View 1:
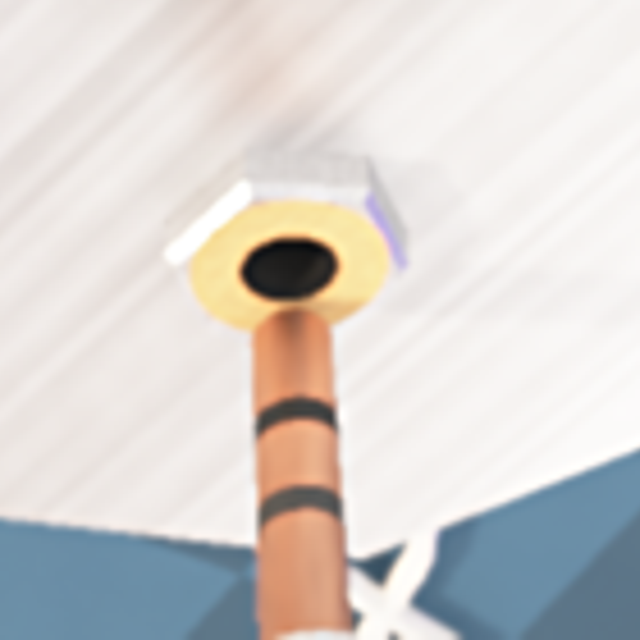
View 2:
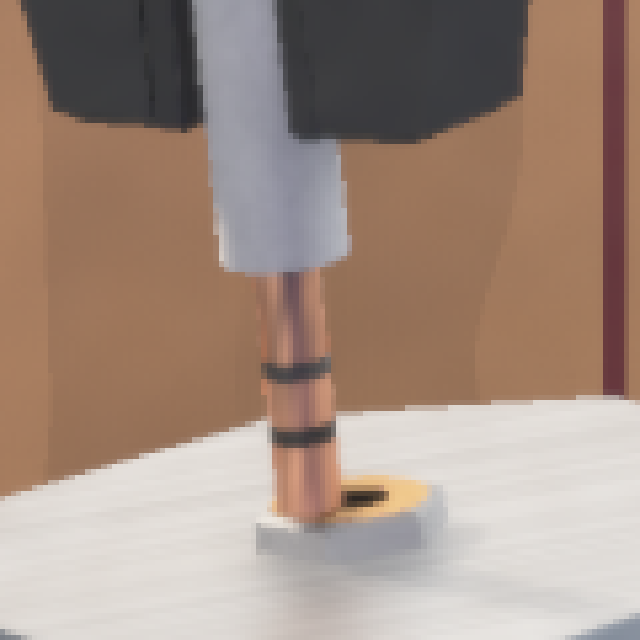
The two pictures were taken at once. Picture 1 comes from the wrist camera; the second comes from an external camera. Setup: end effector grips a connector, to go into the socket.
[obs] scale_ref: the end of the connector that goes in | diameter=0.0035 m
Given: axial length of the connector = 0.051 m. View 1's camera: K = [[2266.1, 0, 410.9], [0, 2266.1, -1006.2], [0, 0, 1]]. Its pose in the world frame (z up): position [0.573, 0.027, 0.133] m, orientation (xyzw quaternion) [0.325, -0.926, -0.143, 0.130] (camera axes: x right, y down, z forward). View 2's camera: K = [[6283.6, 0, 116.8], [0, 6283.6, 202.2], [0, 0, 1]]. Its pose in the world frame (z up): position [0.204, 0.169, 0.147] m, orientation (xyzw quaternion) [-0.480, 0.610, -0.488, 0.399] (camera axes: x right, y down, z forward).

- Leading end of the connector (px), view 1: [290, 326]
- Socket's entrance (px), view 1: [289, 268]
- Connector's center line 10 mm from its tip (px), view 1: [303, 573]
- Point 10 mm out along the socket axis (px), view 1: [299, 512]
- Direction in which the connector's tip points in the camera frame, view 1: [-0.10, -0.42, 0.90]
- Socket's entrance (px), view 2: [349, 499]
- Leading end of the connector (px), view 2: [311, 514]
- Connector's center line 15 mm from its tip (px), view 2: [283, 238]
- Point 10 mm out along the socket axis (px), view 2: [329, 316]
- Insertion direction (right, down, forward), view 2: [0.11, 0.97, 0.22]
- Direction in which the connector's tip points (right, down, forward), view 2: [0.11, 0.97, 0.23]
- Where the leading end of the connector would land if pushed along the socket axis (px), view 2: [311, 517]
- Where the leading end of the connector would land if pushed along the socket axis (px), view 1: [290, 322]
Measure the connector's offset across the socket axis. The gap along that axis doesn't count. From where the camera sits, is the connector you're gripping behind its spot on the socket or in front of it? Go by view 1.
Behind
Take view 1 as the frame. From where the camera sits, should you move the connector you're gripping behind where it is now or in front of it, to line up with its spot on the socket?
In front
